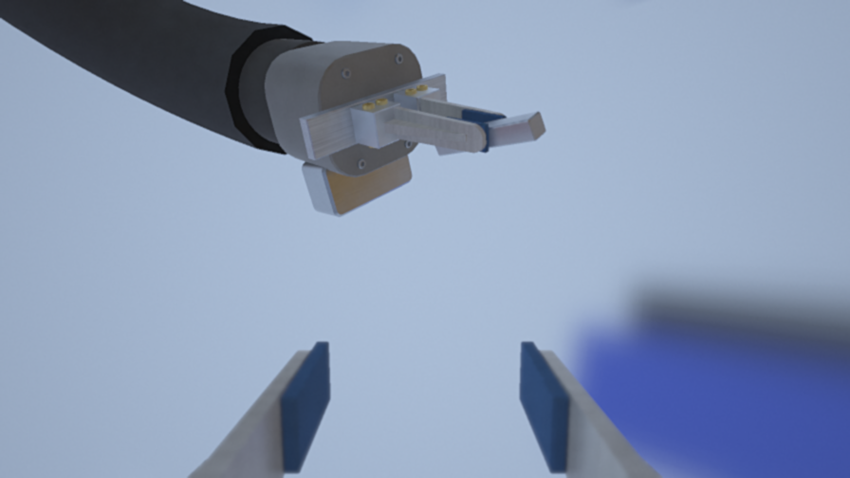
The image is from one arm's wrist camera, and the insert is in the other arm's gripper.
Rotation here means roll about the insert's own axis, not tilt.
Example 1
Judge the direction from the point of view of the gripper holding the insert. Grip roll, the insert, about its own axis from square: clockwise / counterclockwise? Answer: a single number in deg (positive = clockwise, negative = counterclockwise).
8
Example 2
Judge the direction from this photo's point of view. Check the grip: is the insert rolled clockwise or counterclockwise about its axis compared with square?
Counterclockwise
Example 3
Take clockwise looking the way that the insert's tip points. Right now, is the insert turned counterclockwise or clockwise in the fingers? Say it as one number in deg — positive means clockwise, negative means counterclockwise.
8
